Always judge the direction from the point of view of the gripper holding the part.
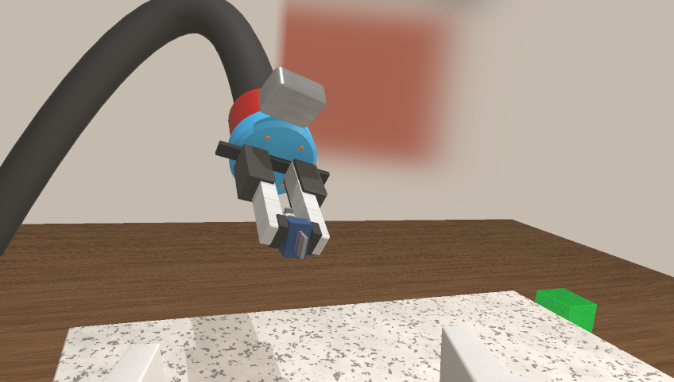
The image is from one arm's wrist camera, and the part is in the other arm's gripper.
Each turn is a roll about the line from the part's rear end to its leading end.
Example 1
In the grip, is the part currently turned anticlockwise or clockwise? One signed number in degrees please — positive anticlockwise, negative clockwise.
-7
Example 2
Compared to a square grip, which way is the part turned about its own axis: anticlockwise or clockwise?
clockwise
